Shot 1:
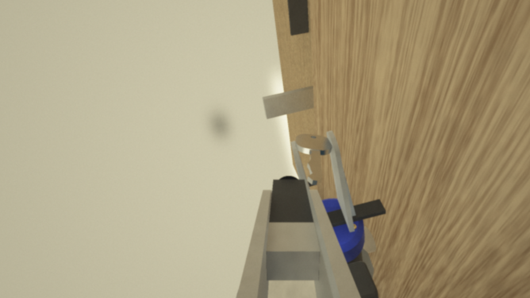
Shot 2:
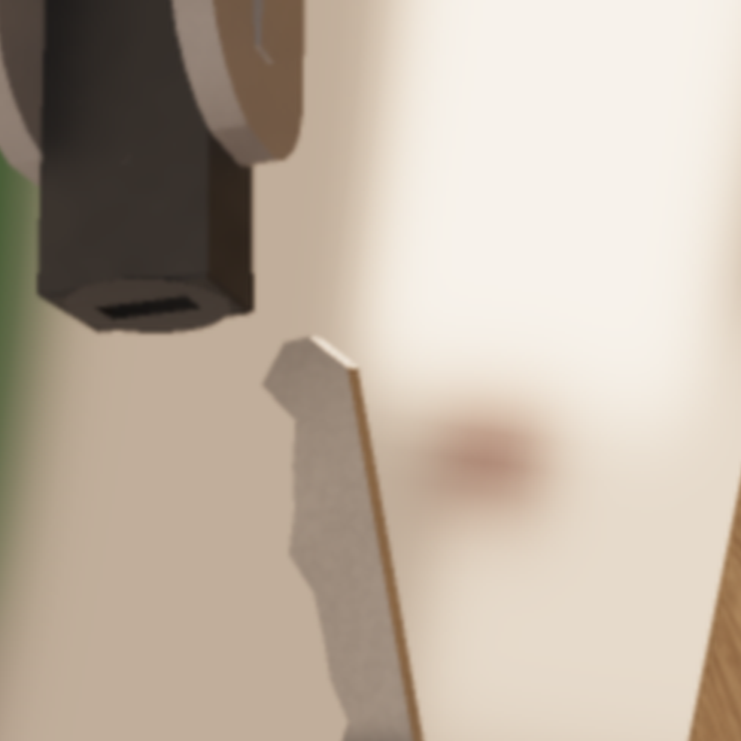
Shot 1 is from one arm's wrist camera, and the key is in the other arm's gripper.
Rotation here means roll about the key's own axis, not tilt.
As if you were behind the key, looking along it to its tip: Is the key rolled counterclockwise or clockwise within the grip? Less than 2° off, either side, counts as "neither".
Counterclockwise
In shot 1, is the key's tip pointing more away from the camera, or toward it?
Toward
